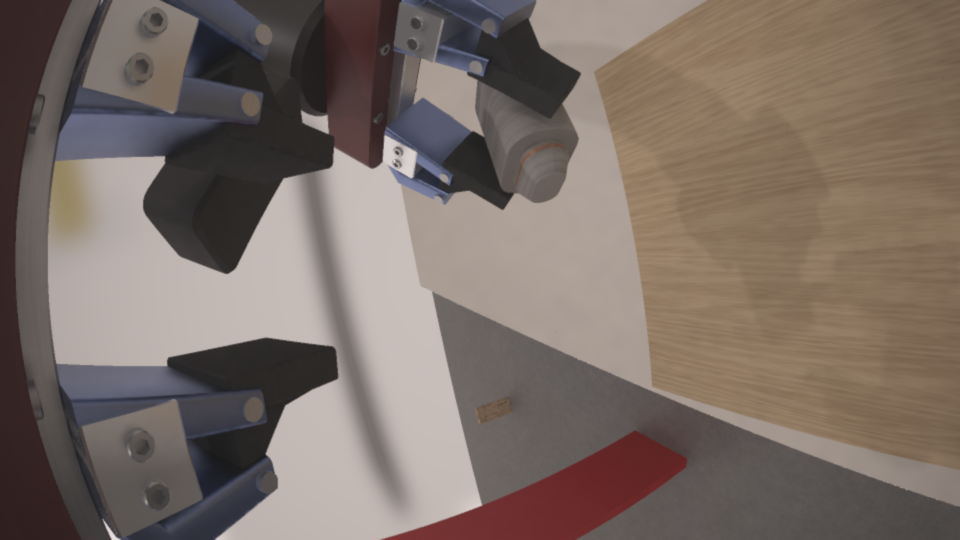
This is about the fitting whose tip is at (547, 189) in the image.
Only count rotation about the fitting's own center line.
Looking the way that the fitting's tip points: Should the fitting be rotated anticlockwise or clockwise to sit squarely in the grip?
Anticlockwise
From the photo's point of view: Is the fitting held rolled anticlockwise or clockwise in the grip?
Anticlockwise
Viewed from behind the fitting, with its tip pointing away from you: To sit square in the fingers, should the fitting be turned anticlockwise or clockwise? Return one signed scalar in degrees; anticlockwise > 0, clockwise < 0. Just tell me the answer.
12.3
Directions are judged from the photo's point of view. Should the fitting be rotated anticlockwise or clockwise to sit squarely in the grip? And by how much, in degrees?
Clockwise, 12.3 deg
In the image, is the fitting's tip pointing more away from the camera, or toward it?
Toward
